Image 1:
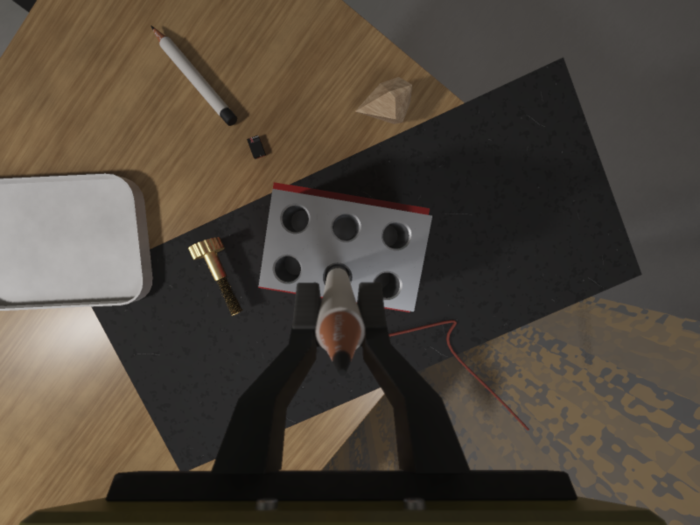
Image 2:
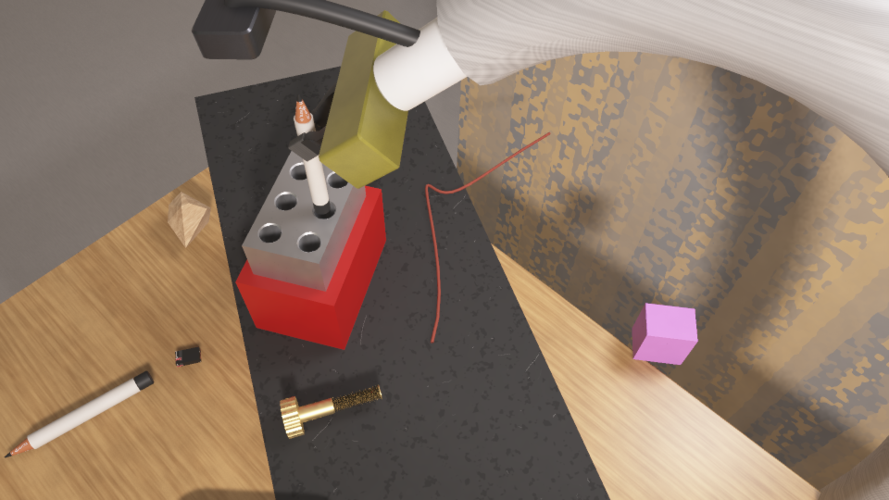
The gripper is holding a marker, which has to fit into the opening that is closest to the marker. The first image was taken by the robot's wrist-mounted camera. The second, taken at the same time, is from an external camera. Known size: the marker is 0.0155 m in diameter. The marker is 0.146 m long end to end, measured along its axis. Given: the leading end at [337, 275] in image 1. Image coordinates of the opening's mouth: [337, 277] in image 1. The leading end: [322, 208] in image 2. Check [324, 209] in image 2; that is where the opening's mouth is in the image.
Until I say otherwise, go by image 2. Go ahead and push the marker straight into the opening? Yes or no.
Yes. It's lined up and straight, so push it straight in.
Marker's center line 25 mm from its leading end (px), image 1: [337, 281]
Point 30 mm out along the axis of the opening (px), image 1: [337, 284]
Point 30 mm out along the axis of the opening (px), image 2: [320, 190]
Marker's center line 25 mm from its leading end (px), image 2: [319, 192]
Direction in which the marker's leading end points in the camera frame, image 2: [-0.02, 0.57, 0.82]
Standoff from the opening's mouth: 1.5 mm
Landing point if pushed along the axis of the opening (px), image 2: [322, 209]
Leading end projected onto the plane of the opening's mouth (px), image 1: [337, 275]
